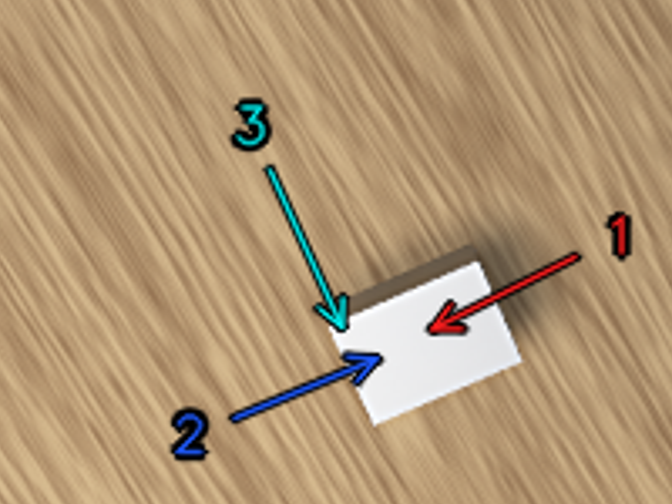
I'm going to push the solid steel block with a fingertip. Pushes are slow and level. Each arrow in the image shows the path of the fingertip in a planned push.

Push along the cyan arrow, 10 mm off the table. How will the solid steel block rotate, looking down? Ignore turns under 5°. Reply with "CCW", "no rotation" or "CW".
CCW
